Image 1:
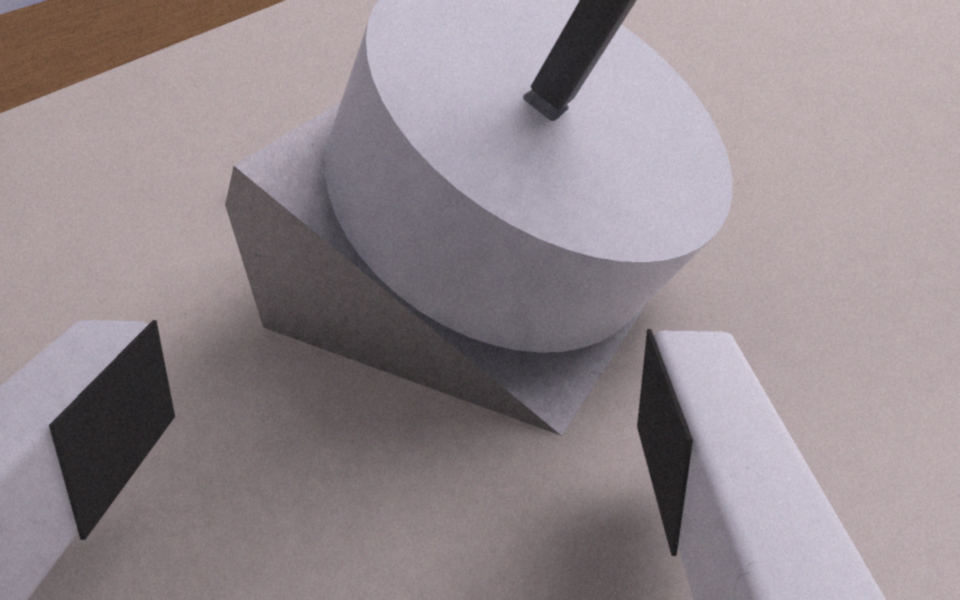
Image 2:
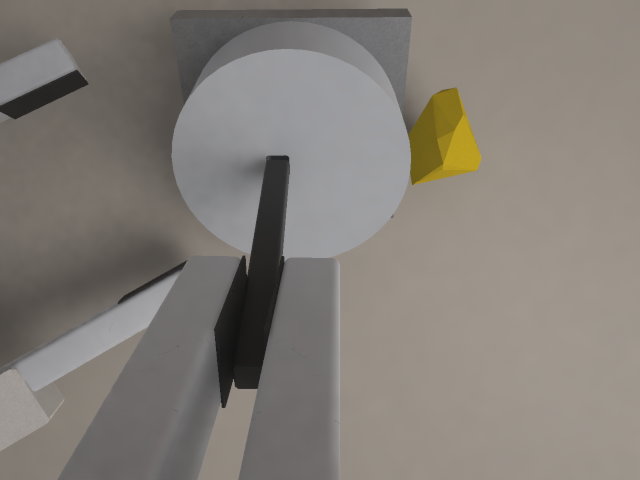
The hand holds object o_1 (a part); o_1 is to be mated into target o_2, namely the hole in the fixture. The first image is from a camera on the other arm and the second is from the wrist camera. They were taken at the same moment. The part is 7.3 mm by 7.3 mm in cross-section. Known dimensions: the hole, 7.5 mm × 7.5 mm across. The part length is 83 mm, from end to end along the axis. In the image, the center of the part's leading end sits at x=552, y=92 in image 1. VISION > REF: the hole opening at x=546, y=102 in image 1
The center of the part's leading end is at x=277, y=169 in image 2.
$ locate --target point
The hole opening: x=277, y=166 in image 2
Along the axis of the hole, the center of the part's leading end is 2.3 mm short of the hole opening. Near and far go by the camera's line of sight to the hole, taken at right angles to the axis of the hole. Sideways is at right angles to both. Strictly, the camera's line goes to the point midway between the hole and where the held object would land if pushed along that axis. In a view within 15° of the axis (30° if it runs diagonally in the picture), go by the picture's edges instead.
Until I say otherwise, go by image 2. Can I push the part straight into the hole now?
Yes. It's lined up and straight, so guide it straight in.
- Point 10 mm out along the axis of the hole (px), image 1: x=571, y=60
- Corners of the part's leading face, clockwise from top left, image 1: x=528, y=87, x=545, y=74, x=575, y=97, x=559, y=112
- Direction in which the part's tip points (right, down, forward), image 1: [-0.39, 0.55, 0.74]
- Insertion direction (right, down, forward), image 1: [-0.39, 0.55, 0.74]
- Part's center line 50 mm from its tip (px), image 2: x=265, y=269
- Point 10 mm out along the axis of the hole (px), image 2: x=275, y=181
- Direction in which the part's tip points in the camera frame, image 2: [-0.01, -0.60, 0.80]
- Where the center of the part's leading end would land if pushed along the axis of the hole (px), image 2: x=278, y=166
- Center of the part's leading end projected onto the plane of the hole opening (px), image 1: x=546, y=102
